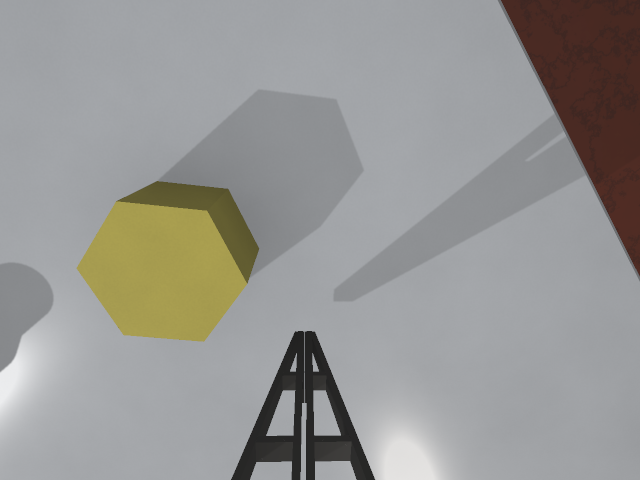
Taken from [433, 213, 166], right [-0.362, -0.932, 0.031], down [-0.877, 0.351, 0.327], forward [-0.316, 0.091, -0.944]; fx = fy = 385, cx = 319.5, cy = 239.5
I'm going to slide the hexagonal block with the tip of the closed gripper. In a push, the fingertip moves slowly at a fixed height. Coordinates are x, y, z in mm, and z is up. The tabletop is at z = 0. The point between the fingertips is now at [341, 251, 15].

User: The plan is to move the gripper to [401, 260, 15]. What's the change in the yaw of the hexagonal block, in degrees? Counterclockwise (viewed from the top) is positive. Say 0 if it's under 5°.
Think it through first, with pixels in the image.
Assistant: The push goes from [304, 337] to [228, 229].
In the image, it goes mostly up.
The center of mass is at [179, 257]. Projected to the push's height, it's at [182, 253].
The push's line passes right of the center of mass.
Pushing up, right of the center of mass, turns it counterclockwise.
Answer: 35

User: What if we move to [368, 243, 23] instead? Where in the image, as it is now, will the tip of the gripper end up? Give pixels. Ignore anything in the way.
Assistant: [296, 290]

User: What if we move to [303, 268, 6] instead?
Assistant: [301, 398]

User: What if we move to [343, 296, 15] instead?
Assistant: [212, 365]
